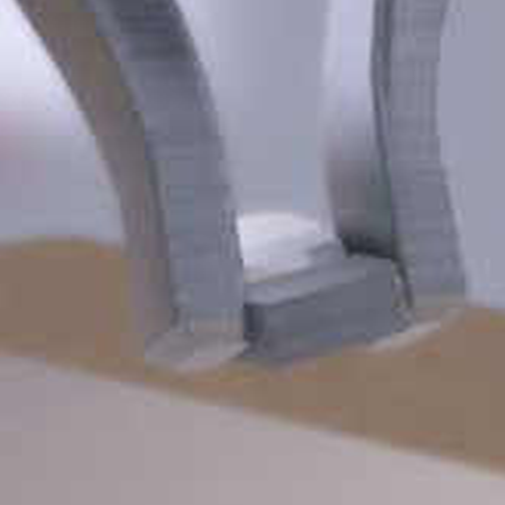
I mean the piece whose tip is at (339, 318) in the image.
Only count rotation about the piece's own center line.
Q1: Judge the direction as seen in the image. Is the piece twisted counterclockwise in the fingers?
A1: Yes
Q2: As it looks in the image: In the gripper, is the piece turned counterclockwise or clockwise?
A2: Counterclockwise
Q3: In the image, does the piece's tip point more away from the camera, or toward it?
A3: Toward
